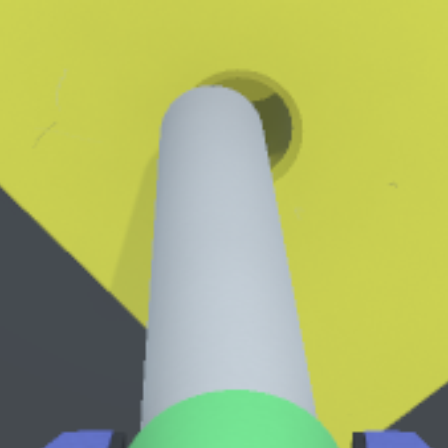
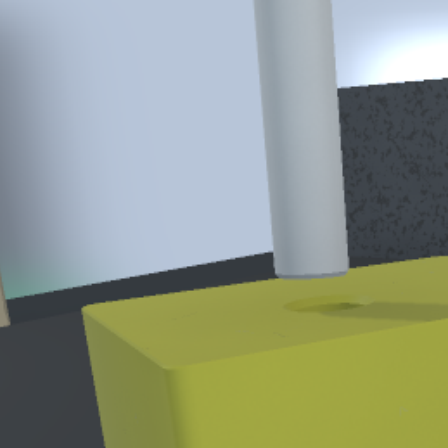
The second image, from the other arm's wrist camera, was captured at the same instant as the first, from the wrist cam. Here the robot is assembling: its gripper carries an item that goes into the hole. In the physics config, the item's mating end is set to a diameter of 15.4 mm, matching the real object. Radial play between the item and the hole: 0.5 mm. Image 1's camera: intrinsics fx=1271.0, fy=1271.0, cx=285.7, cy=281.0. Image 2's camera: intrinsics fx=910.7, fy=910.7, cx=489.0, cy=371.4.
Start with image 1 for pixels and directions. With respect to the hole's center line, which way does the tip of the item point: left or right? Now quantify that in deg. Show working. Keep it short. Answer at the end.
Tip at (211, 133)
50 mm back along its center line: (219, 262)
If it were straight, that would be at (188, 260)
The difference has a component of 31.3 px right
At about 8.76 px/mm, that's 31.3 / 8.76 = 3.6 mm
Its back end leans asin(3.6 / 50) = 4° that way, so its tip points left
Answer: left, 4°
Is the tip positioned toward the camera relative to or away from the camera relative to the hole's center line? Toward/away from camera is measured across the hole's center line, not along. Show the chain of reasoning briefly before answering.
Image 1: tip at (211, 133), hole at (239, 131)
Image 2: tip at (312, 276), hole at (329, 303)
Let g be the gap along the axis, d the offset away from image 1's camera, and s the offset to the right in image 1
s ≈ -4.2 mm
In image 1 it looks 0.8 mm out along the axis: 0.29 g + 0.96 d + 0.03 s = 0.8
In image 2 it looks 6.0 mm out along the axis: 0.98 g - 0.08 d + 0.15 s = 6.0
Solving: g = 6.7 mm, d = -1.1 mm
Answer: toward
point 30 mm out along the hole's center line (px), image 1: (232, 196)
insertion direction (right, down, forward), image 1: [0.00, -0.40, 0.92]
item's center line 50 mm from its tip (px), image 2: (294, 27)
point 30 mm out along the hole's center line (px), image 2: (315, 162)
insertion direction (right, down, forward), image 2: [0.05, 0.96, 0.26]
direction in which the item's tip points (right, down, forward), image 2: [0.04, 0.98, 0.19]
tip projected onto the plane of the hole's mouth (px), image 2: (315, 306)
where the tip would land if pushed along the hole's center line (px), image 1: (214, 121)
